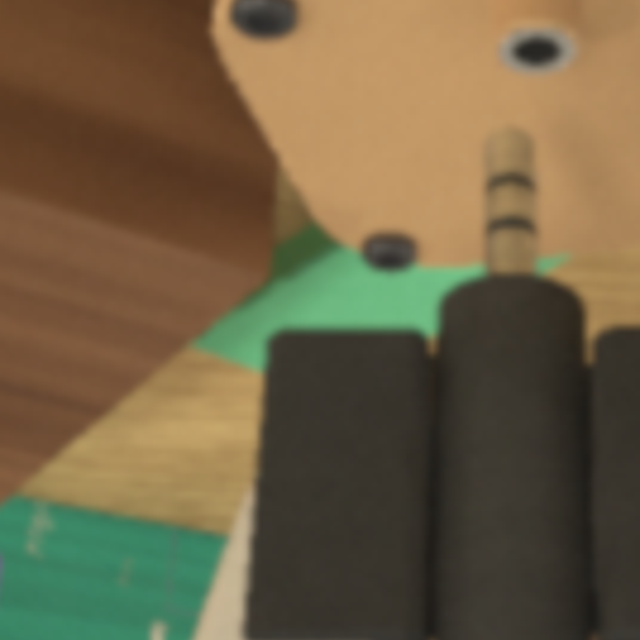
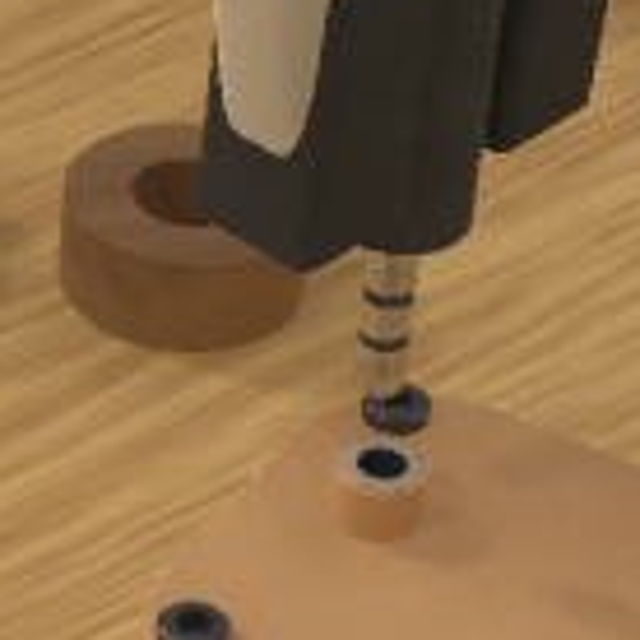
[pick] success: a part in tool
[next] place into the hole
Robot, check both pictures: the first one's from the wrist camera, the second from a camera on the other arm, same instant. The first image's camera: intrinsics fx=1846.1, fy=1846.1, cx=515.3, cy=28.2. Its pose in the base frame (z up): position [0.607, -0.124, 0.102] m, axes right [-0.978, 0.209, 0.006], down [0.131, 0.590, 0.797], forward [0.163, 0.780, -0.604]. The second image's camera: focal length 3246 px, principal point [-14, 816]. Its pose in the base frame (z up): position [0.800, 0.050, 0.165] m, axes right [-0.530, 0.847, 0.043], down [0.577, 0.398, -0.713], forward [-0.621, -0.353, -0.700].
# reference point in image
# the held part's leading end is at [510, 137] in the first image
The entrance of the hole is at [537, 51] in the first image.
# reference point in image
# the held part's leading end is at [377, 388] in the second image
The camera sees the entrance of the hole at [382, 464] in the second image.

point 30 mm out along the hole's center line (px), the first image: [543, 435]
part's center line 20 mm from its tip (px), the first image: [511, 394]
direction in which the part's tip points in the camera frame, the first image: [0.00, -0.77, 0.63]
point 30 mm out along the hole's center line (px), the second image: [442, 98]
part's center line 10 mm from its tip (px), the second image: [392, 265]
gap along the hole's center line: 7.6 mm
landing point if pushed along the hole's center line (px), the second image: [363, 474]
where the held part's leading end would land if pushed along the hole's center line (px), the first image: [510, 50]

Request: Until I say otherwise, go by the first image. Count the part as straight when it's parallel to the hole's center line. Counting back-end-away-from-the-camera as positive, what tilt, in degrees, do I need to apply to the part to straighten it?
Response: 2.1 degrees

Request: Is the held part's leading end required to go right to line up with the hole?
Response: yes

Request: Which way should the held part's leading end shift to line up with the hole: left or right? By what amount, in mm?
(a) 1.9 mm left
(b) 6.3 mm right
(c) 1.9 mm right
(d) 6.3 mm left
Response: c

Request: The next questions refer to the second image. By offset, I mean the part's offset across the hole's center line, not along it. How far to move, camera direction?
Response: 1.5 mm away from the camera.

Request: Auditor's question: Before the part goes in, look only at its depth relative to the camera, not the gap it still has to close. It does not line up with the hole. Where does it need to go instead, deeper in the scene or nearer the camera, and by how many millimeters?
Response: Deeper in the scene, 1.5 mm
